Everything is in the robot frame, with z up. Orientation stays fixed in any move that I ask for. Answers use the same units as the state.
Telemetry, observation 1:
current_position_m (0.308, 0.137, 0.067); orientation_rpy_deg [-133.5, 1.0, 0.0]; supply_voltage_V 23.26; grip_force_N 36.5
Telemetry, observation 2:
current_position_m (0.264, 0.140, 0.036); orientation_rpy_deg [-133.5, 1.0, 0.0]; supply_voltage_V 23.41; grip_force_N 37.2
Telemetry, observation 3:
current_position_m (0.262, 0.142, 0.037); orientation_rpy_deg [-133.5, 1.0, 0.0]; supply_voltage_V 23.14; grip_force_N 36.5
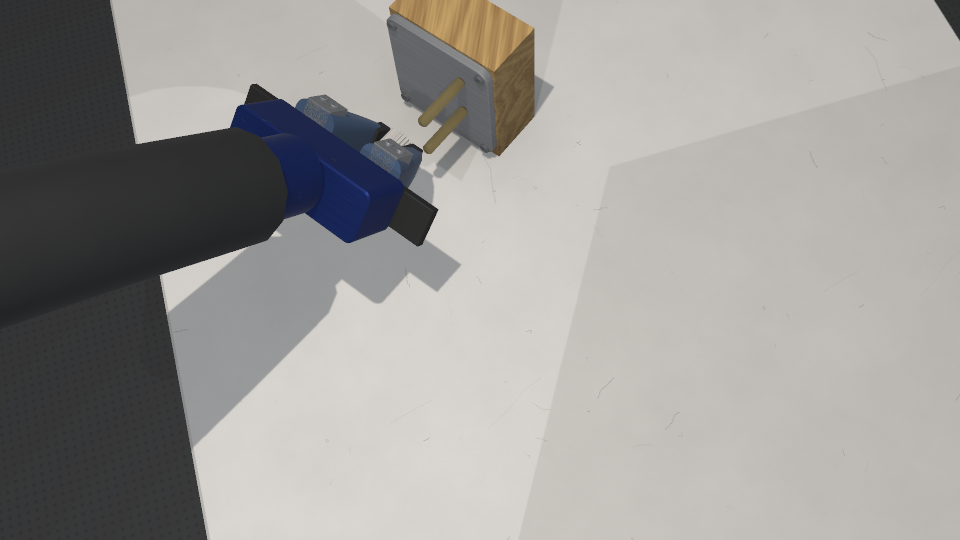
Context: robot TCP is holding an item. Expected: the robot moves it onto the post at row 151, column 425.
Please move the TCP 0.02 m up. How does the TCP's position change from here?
(0.000, 0.000, 0.020)
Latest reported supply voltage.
23.14 V
